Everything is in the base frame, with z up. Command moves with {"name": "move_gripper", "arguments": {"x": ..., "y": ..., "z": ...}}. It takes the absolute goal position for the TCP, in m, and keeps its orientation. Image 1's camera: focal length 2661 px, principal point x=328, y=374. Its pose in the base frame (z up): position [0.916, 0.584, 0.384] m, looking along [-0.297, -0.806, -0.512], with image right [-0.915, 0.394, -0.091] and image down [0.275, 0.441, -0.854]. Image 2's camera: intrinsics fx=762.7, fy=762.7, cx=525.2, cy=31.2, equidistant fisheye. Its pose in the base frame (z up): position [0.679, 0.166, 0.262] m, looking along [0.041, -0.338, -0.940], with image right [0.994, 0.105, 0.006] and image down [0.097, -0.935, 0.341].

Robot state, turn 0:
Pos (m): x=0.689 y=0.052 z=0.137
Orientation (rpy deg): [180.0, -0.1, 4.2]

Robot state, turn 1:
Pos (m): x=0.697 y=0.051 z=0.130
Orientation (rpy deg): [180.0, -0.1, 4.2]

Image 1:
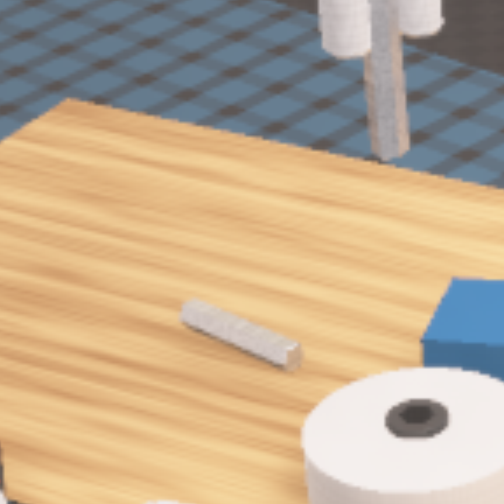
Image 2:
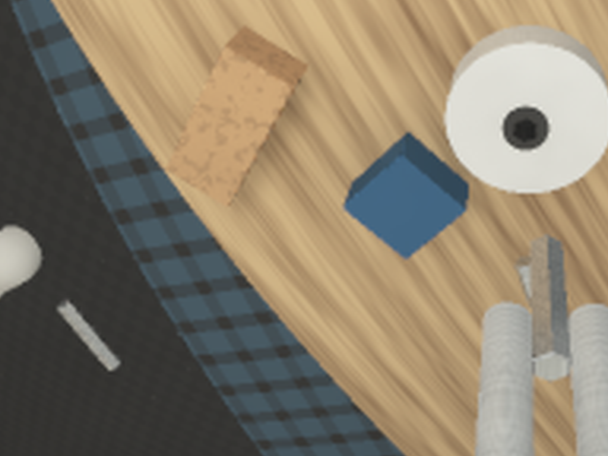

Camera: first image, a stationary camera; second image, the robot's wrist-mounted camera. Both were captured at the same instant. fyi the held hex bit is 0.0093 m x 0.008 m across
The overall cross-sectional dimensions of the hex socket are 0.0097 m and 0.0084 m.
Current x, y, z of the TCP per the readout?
x=0.697 y=0.051 z=0.130

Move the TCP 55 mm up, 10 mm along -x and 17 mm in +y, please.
{"name": "move_gripper", "arguments": {"x": 0.687, "y": 0.068, "z": 0.185}}

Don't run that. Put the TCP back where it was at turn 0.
{"name": "move_gripper", "arguments": {"x": 0.689, "y": 0.052, "z": 0.137}}
